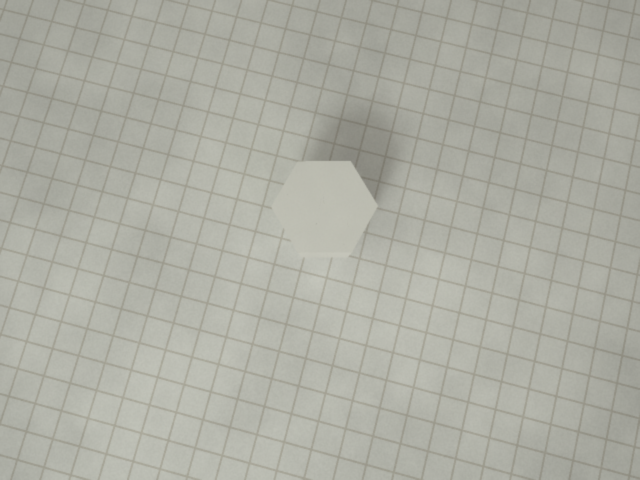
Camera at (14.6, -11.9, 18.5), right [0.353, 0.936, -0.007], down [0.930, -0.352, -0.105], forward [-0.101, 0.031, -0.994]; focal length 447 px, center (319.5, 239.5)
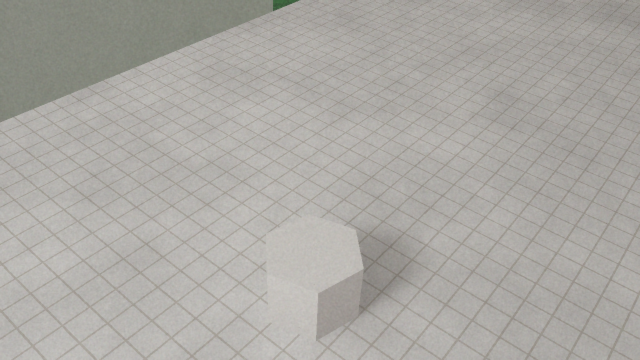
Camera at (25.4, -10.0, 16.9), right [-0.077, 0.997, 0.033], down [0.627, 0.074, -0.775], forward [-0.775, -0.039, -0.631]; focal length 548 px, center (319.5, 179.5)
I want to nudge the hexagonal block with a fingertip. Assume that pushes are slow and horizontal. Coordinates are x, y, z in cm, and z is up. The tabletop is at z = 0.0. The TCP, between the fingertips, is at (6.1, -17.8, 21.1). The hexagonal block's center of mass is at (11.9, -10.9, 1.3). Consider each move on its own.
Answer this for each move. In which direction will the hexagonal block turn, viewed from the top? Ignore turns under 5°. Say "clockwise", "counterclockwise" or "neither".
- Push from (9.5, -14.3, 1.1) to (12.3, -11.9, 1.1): counterclockwise
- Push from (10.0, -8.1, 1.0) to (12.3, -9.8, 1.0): clockwise
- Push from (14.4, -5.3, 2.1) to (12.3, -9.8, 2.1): neither
